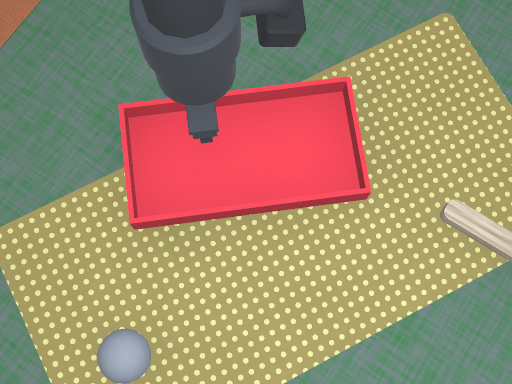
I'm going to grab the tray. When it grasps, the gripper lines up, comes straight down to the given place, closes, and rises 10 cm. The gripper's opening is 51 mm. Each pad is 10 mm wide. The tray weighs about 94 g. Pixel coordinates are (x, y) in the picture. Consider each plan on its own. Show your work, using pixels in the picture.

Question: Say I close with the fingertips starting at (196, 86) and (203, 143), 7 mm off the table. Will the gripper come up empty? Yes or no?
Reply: Way in: clear.
The fingers overlap it by 17 mm from their tips.
Width at the pads: 3 mm
Once gripped, the pads press on it head-on.
Weight: about 94 g
Center of mass: (243, 154), 57 mm horizontally from the middle of where it's gripped
The pads can hold that.
Answer: No

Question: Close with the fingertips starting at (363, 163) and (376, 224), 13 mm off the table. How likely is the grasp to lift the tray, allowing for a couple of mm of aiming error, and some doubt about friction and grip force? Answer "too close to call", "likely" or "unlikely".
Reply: Way in: a finger hits the tray at (365, 159).
Answer: unlikely
